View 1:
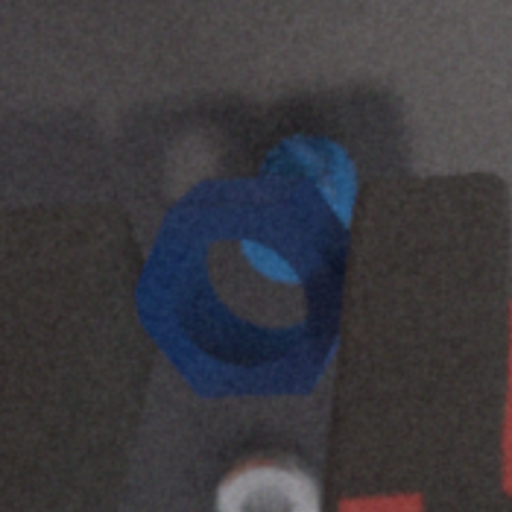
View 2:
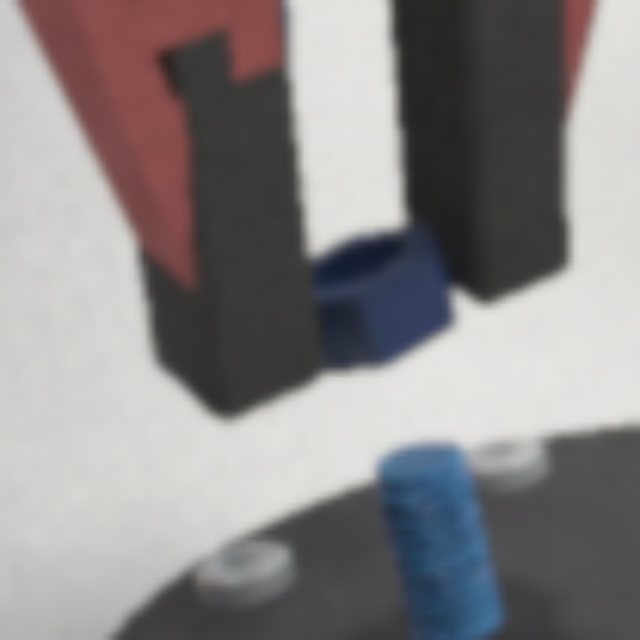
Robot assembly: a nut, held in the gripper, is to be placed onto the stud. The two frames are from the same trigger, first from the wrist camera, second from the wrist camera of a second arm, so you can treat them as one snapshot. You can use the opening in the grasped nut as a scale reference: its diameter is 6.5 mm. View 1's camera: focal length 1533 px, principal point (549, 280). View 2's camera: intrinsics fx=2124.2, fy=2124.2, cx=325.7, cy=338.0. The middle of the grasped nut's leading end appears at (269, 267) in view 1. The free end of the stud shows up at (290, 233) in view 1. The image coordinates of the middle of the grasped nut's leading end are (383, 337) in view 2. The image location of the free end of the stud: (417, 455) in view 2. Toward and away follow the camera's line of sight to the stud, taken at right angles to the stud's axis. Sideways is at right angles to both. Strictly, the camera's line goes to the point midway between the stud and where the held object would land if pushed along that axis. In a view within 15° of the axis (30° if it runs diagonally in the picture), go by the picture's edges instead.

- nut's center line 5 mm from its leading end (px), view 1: (240, 303)
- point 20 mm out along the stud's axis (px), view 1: (242, 368)
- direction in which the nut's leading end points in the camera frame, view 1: [0.10, -0.34, 0.93]
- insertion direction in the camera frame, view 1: [-0.06, -0.32, 0.95]
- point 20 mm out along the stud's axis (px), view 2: (346, 141)
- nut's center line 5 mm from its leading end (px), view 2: (354, 264)
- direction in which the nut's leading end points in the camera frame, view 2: [0.35, 0.87, 0.35]
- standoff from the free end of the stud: 0.008 m
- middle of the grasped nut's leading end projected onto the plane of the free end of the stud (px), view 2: (410, 455)
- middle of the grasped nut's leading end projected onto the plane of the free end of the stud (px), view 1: (285, 224)
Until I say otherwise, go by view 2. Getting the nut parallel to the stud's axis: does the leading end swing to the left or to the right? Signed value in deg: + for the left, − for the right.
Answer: 8
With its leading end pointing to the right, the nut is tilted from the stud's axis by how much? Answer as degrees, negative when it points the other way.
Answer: 8
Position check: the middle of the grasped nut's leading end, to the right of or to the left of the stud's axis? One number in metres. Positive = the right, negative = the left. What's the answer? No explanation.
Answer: 0.000
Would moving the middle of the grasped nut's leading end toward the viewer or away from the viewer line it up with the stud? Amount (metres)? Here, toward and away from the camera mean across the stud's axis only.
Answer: 0.000 m
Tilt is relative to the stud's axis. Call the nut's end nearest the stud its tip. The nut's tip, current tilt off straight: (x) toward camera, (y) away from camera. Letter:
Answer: y
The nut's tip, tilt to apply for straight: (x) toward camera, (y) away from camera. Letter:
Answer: x
